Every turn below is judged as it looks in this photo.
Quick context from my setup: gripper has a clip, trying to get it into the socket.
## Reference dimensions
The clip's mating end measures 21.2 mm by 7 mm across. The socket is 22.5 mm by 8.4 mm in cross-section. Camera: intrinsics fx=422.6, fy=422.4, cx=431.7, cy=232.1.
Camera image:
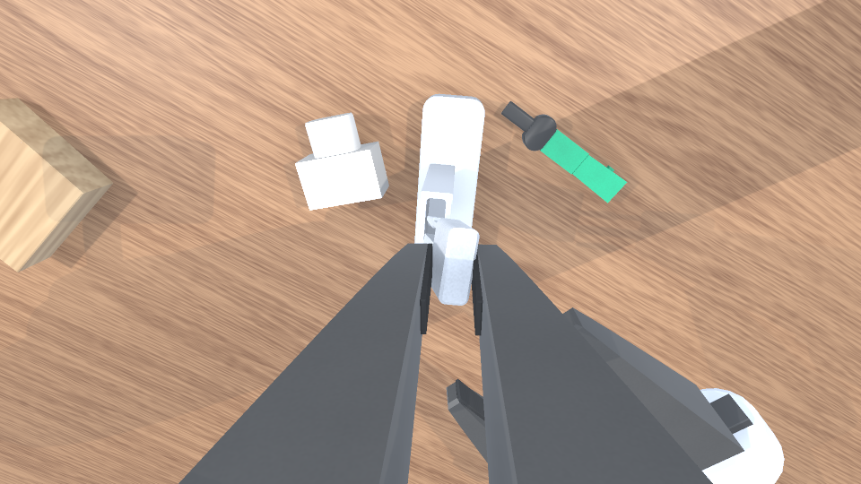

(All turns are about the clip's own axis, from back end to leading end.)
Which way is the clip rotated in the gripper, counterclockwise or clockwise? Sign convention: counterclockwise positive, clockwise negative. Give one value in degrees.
-8

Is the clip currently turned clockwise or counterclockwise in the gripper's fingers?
clockwise
